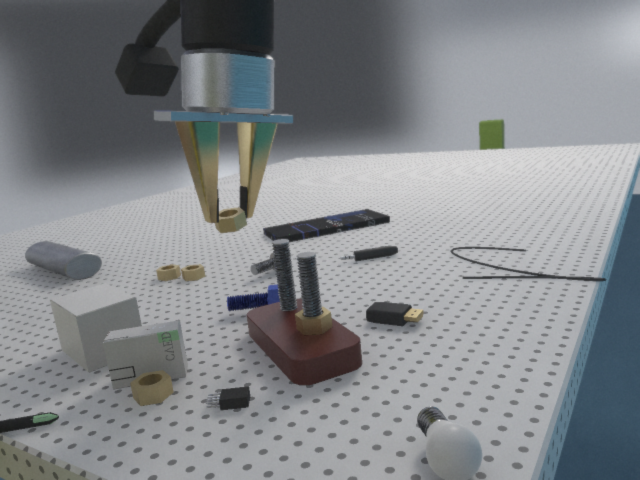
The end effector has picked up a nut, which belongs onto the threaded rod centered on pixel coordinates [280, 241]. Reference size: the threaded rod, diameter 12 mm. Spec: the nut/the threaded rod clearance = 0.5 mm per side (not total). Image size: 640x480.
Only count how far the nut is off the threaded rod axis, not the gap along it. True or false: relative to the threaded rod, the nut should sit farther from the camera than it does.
False

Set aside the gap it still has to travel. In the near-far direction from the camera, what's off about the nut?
It's too far from the camera.

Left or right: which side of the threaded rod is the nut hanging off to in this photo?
left

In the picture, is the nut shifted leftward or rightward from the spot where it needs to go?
It's shifted leftward.

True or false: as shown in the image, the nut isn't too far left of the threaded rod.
False

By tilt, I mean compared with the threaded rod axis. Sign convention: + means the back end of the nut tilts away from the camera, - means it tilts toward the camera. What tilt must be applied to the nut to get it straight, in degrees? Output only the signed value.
+9.0

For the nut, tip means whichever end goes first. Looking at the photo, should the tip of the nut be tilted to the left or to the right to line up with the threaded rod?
To the left.

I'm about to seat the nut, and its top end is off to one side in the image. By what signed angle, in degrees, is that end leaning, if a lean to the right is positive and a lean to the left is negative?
-4.2°
